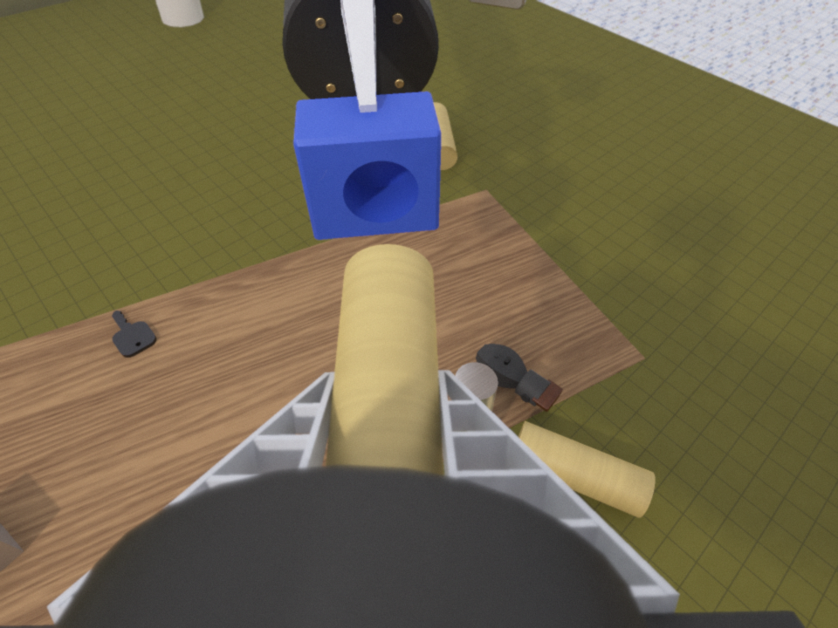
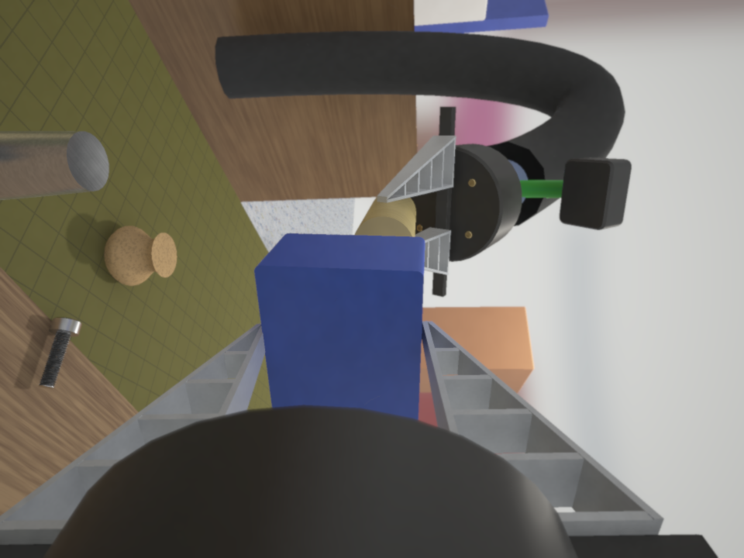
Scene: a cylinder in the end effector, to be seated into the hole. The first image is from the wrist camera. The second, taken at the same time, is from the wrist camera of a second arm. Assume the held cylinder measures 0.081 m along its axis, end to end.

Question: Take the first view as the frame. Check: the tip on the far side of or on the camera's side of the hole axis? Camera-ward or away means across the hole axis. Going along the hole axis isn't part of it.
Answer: Camera's side
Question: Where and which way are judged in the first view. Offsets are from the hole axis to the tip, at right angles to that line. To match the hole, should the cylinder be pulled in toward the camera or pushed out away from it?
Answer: Pushed out
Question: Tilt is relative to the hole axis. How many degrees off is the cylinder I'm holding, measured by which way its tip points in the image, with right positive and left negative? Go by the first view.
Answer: 5°
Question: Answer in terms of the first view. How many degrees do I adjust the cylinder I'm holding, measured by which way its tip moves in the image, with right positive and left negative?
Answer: -5°
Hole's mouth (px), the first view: (381, 193)
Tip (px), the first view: (389, 276)
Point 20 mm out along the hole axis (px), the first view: (384, 226)
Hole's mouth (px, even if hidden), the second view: (352, 296)
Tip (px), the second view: (382, 247)
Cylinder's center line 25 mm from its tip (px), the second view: (386, 234)
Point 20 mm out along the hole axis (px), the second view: (360, 273)
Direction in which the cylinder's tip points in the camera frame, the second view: [-0.11, 0.32, -0.94]
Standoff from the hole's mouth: 51.1 mm
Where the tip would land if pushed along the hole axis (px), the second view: (369, 297)
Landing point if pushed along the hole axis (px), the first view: (378, 181)
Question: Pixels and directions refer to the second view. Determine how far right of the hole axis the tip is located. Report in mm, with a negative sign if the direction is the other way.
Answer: +5.9
